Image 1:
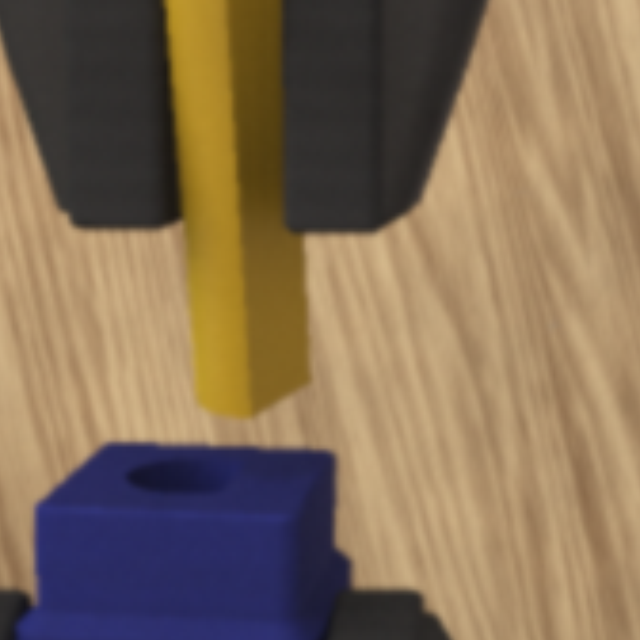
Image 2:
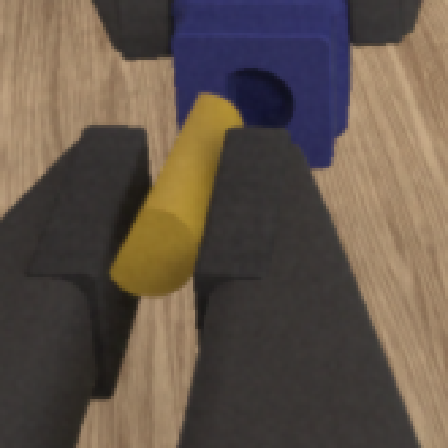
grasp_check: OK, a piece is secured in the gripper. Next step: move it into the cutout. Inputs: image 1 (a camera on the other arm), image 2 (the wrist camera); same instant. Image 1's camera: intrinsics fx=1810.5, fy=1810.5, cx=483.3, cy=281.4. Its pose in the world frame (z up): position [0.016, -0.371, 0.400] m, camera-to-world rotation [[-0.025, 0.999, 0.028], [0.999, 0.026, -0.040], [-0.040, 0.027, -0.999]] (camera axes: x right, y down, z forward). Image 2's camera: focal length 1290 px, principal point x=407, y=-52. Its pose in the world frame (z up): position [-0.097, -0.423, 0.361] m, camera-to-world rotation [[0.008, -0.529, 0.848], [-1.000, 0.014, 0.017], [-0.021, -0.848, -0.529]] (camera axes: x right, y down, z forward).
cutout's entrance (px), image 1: x=193, y=475
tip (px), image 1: x=255, y=392
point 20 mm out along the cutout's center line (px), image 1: x=192, y=231
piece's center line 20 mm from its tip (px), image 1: x=241, y=154
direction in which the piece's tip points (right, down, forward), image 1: [0.01, 0.93, 0.37]
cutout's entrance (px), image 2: x=253, y=104
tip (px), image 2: x=205, y=129
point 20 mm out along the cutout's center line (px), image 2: x=233, y=192
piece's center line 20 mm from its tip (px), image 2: x=178, y=190
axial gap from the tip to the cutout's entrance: 7.2 mm
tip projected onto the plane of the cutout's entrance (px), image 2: x=214, y=100
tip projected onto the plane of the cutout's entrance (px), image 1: x=255, y=479

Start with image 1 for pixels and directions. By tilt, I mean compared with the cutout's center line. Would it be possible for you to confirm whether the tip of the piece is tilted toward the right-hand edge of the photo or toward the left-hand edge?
It is tilted toward the right-hand edge.

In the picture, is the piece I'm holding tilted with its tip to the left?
No

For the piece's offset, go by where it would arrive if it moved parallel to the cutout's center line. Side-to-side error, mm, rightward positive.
5.0 mm

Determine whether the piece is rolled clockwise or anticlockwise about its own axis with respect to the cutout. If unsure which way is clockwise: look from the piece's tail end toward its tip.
clockwise

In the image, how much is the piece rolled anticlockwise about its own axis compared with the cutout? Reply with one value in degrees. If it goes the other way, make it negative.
-28

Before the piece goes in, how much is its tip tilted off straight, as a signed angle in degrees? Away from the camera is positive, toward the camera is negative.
+12°

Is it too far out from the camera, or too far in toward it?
Too far in toward the camera, 1.6 mm.

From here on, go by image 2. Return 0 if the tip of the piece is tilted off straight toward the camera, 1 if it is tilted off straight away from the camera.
1
